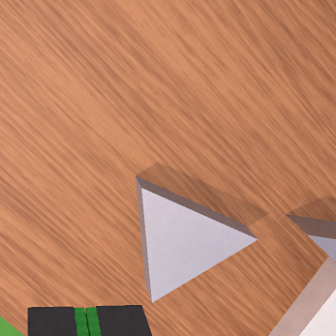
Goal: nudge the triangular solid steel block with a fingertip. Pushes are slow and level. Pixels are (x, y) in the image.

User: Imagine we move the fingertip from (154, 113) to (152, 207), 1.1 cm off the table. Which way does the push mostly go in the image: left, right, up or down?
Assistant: down

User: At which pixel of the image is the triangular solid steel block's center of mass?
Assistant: (179, 237)

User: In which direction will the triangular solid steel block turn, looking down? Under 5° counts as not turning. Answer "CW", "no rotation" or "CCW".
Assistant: CCW
